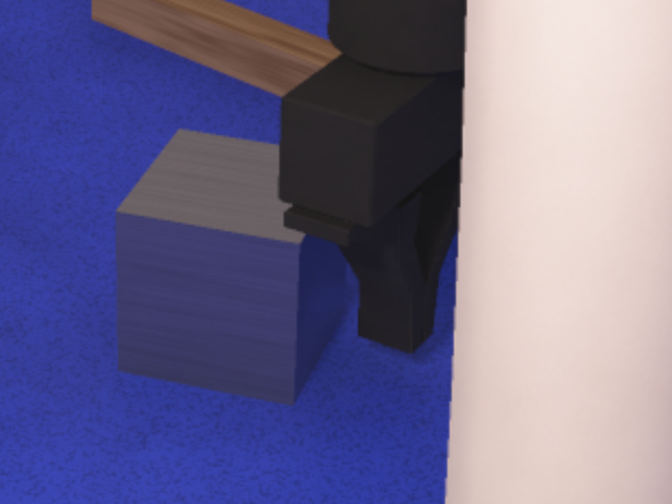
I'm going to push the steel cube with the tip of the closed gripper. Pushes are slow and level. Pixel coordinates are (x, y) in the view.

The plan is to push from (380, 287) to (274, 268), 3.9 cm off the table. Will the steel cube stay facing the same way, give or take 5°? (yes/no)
no
